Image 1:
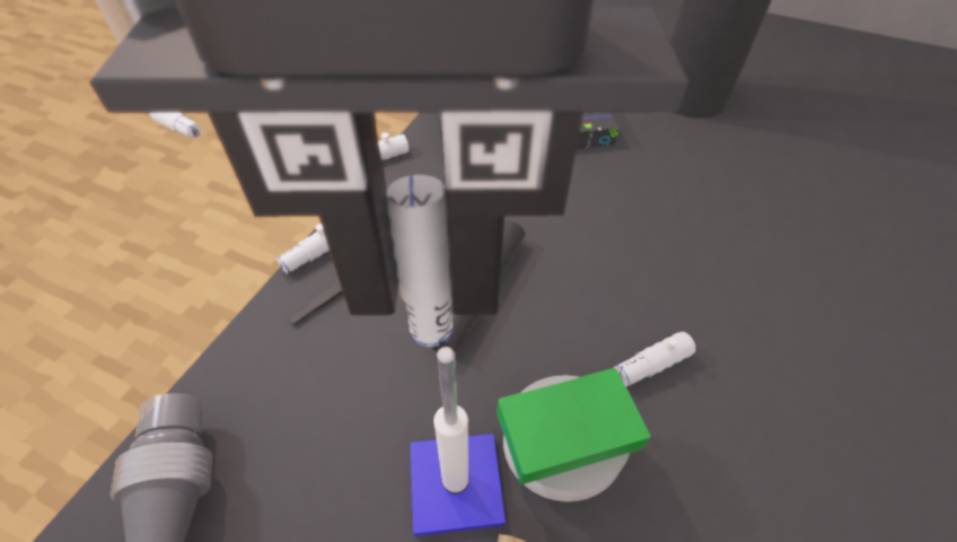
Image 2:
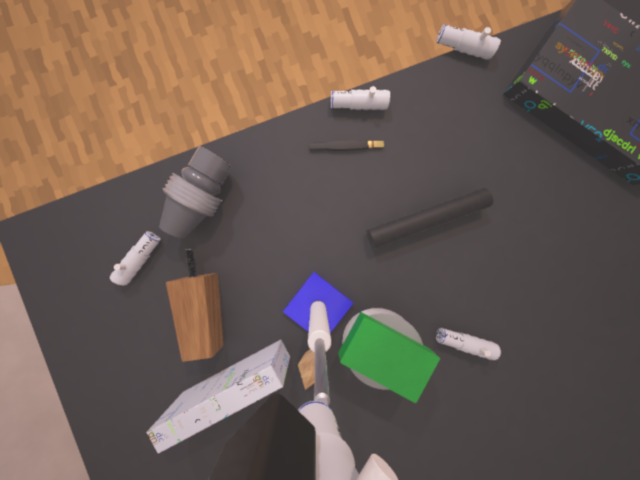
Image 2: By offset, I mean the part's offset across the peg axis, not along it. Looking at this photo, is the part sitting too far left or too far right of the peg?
It's sitting too far left.
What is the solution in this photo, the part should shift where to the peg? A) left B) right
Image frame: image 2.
B
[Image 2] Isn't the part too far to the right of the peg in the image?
No
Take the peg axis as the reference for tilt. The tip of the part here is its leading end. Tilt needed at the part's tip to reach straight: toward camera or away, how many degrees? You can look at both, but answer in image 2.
Toward, 8°
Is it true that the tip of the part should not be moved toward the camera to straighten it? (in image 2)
No
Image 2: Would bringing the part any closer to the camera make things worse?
Yes
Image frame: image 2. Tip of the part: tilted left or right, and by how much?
Left by 6°
